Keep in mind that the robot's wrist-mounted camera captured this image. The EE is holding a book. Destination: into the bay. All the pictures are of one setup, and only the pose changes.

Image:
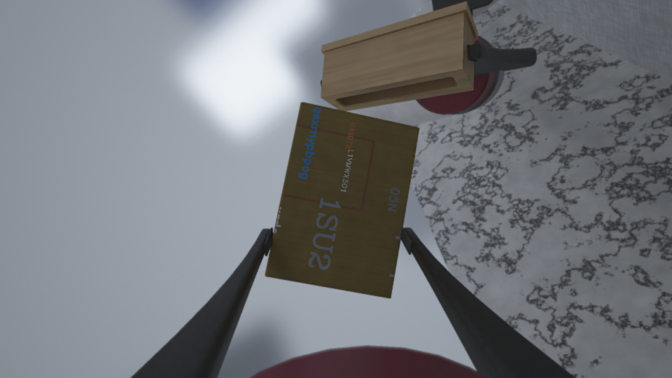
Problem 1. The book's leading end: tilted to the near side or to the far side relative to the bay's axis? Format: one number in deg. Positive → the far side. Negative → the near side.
-2.0
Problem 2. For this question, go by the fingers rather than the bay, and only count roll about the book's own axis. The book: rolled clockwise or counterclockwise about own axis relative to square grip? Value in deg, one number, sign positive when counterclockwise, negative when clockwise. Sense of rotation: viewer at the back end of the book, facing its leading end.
-3.9
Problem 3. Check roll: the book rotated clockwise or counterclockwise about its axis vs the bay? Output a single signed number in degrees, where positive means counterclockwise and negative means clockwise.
-38.9
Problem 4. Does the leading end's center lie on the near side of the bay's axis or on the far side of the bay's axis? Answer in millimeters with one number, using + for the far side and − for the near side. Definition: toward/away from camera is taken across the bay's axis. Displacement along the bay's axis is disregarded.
+2.5
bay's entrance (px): (392,93)
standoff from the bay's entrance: 13.5 mm

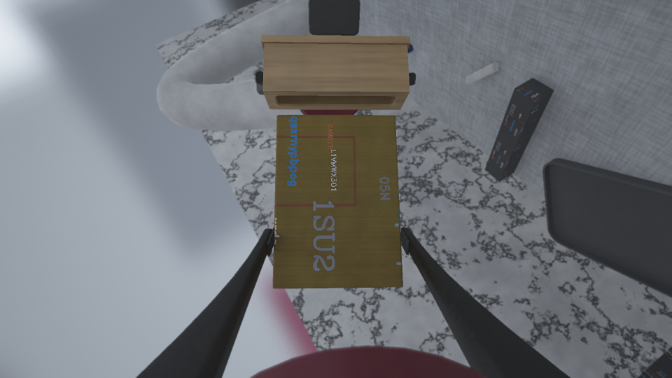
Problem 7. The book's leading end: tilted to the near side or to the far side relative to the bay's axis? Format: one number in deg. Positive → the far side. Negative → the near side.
0.0
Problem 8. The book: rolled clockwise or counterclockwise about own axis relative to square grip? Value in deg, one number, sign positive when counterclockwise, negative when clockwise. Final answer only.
0.0
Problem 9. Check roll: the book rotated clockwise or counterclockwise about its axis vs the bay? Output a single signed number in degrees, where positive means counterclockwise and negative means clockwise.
0.0
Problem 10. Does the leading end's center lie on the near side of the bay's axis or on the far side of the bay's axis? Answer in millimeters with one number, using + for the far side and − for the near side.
0.0
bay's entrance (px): (336,101)
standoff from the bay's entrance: 10.7 mm

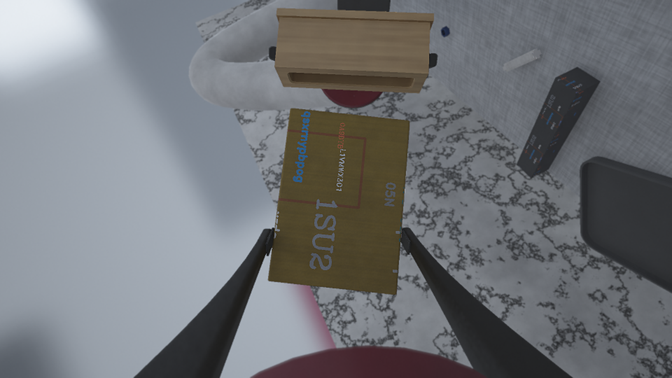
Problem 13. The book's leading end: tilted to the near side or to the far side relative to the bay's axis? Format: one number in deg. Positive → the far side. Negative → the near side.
0.0
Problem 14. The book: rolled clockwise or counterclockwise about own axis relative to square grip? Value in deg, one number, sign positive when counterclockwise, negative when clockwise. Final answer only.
+1.1
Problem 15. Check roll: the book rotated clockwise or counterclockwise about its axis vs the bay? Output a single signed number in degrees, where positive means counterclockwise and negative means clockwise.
-3.3
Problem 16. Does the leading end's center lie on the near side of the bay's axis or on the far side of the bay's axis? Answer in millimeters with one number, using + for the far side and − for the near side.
+6.6
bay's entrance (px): (350,80)
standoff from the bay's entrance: 18.9 mm

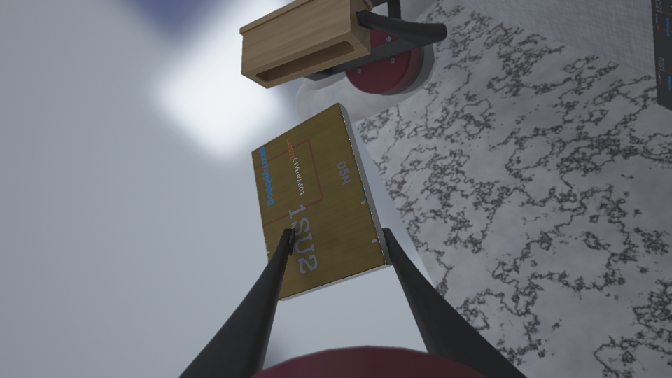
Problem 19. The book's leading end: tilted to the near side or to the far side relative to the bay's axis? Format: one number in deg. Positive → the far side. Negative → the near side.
+14.2
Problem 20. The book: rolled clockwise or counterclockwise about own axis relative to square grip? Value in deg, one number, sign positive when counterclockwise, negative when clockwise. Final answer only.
+32.2
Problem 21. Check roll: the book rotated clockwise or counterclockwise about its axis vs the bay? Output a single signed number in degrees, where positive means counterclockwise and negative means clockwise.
-2.6
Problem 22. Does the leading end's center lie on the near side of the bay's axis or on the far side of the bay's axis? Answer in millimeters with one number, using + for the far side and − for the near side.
+9.7
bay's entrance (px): (302,64)
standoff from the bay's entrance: 40.0 mm

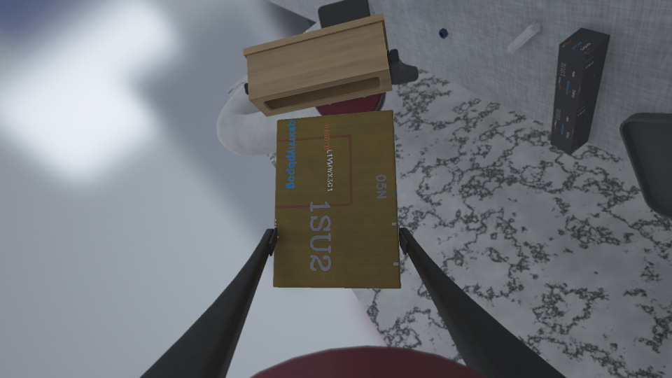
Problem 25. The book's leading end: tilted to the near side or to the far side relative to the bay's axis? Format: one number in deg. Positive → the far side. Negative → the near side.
-3.0
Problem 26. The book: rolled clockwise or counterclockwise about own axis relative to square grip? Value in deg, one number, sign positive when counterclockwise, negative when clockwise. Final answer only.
+13.1
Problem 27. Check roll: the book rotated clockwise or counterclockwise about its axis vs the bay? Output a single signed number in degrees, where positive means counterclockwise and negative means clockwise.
-2.0
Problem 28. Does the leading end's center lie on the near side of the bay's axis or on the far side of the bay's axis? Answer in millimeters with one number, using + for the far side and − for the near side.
+1.3
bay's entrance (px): (321,95)
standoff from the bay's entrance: 14.9 mm
